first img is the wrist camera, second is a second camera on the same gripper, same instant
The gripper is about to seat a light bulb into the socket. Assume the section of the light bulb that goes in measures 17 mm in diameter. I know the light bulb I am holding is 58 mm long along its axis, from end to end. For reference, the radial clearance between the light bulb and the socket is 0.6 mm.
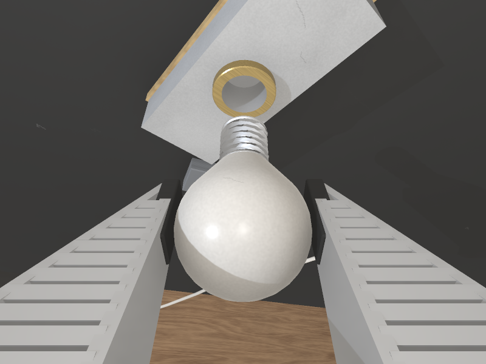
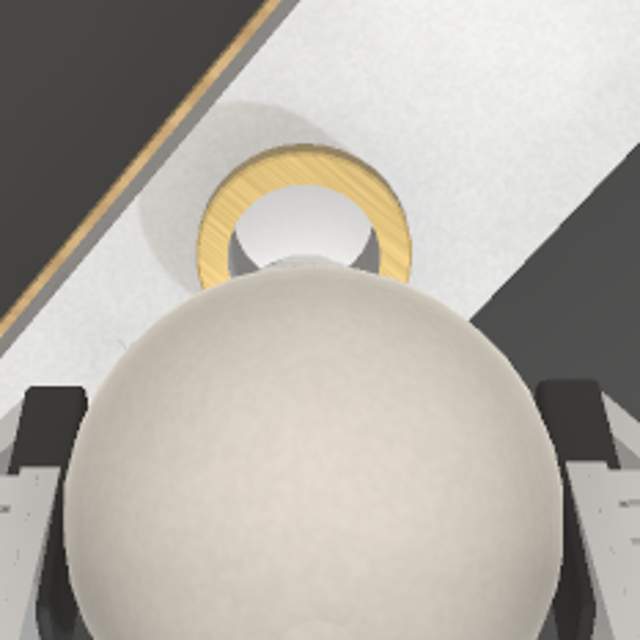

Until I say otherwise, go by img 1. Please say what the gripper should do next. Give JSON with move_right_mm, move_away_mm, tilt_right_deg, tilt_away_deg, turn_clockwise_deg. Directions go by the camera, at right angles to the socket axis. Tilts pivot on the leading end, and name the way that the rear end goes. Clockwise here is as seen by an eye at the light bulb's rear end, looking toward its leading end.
{"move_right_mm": 0.0, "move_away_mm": 0.5, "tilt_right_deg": 0, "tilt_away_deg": 0, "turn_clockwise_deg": 0}
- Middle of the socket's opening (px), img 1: [244, 95]
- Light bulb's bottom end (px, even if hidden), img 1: [244, 131]
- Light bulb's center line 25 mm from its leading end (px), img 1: [243, 188]
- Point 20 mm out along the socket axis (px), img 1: [244, 130]
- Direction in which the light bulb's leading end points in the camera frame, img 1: [0.01, -0.81, 0.59]
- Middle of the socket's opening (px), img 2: [303, 258]
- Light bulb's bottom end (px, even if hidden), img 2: [304, 328]
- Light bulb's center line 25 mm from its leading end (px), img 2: [308, 433]
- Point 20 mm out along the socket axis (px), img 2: [304, 319]
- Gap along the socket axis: 21.4 mm
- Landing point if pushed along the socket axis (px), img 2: [303, 262]
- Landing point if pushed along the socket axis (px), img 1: [244, 94]
